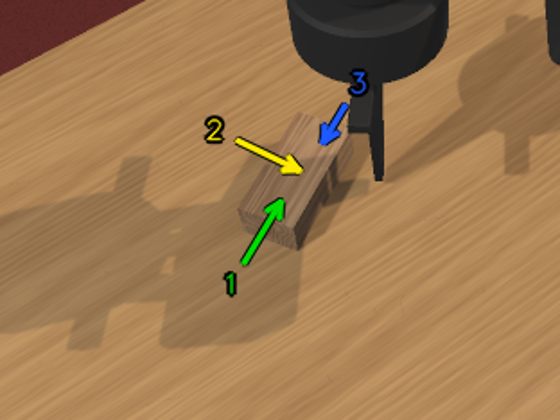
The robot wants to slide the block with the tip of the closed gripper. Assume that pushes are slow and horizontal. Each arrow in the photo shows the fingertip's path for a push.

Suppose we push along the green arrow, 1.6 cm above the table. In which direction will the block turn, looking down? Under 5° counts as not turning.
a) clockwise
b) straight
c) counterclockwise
b

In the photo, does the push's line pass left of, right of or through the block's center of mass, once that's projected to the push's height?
Through it

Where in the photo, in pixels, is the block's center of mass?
(298, 179)

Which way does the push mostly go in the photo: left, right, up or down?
up

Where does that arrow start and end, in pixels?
From (244, 262) to (280, 201)
